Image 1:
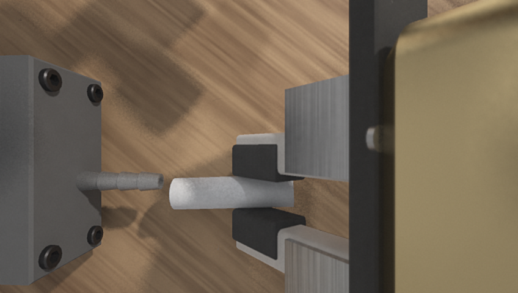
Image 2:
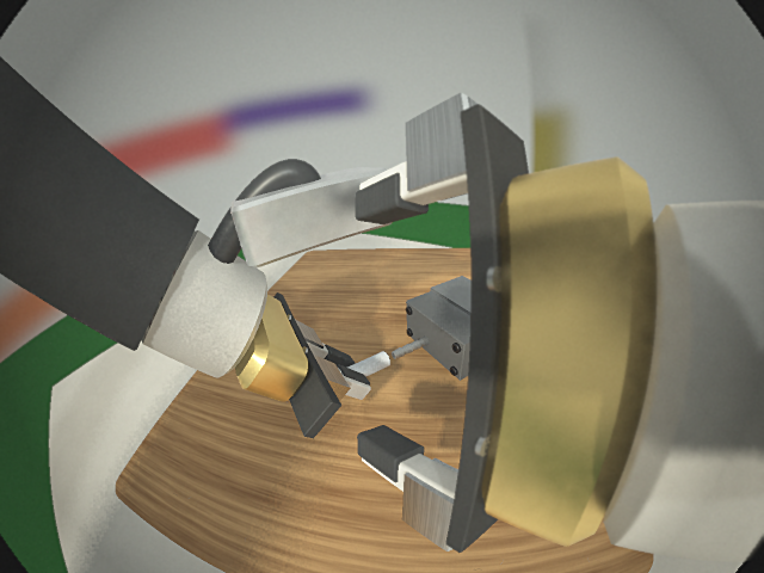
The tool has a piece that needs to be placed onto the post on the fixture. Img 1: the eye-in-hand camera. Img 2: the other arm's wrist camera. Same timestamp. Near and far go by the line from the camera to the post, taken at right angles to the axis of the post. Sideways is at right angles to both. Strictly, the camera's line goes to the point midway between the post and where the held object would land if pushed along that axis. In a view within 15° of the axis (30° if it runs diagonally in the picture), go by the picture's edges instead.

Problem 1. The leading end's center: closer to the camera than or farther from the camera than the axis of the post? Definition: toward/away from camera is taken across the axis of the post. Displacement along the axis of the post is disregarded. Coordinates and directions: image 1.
farther
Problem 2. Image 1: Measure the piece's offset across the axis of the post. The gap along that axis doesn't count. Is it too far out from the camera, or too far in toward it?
Too far out from the camera, 5.6 mm.
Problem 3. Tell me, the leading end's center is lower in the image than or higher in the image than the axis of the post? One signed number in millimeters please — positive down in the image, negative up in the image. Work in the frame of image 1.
4.1
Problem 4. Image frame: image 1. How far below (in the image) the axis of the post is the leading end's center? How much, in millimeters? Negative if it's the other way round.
4.1
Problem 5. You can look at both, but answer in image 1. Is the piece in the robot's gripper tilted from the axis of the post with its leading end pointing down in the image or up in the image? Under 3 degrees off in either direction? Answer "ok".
ok
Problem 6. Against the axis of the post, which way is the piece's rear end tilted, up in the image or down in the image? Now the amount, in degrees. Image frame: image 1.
up, 2 degrees
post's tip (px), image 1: (160, 181)
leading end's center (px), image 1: (174, 193)
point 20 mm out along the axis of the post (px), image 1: (220, 181)
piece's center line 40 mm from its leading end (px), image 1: (288, 190)
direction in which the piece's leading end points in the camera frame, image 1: [-1.00, 0.04, 0.06]
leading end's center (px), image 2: (386, 358)
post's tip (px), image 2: (393, 355)
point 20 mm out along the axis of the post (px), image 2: (366, 367)
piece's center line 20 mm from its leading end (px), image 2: (360, 370)
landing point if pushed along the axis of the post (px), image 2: (390, 356)
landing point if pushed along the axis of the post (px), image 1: (166, 193)
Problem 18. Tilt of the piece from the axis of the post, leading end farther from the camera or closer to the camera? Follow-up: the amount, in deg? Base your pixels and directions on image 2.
farther, 1 degree
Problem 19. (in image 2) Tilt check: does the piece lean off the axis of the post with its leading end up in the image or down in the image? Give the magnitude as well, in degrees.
up, 1 degree
